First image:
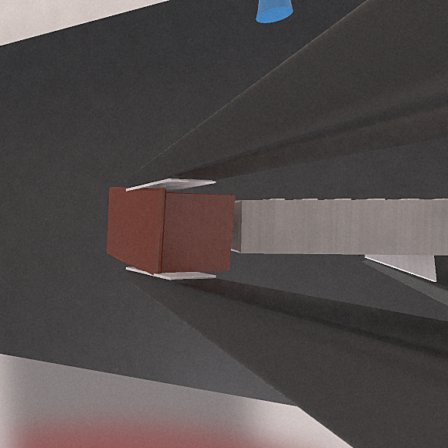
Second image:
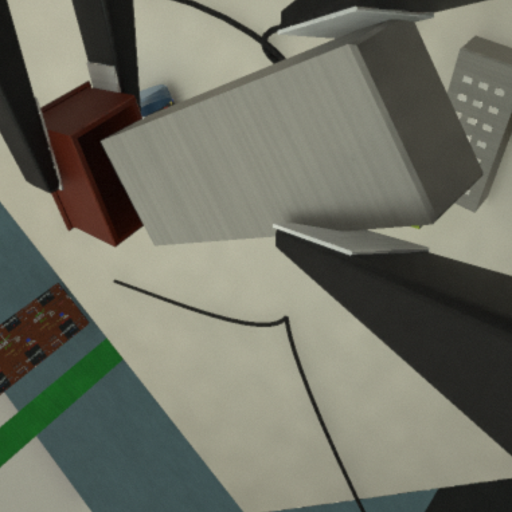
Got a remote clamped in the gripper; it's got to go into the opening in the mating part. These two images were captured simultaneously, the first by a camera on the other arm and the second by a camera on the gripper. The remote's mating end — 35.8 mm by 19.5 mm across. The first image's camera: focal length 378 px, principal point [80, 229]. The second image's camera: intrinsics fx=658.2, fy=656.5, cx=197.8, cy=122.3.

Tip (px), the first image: [224, 225]
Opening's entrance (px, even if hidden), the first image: [197, 226]
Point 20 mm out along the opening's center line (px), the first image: [238, 226]
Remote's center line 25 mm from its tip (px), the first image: [286, 225]
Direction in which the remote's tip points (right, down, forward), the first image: [-1.00, -0.01, 0.07]
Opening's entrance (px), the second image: [125, 172]
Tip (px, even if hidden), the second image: [150, 179]
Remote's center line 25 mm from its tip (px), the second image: [194, 168]
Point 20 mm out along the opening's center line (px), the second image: [164, 185]
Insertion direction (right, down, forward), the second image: [-0.66, -0.14, 0.73]
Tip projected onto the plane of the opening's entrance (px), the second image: [126, 171]
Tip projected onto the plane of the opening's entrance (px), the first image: [197, 225]

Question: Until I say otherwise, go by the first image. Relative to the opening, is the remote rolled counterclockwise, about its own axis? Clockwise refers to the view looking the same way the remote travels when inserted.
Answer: No

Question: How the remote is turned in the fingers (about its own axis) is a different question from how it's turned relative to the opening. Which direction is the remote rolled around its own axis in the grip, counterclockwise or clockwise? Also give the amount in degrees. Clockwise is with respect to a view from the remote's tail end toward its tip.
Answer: Counterclockwise, 26 degrees

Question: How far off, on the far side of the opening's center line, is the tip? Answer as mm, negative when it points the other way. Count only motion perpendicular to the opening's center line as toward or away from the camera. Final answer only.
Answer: 0.0

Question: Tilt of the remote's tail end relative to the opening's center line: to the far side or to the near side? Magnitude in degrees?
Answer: Near side, 21 degrees

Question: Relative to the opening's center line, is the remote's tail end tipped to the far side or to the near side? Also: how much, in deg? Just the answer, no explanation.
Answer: Near side, 21 degrees

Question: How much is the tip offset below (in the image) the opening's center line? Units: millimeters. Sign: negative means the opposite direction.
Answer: -0.6
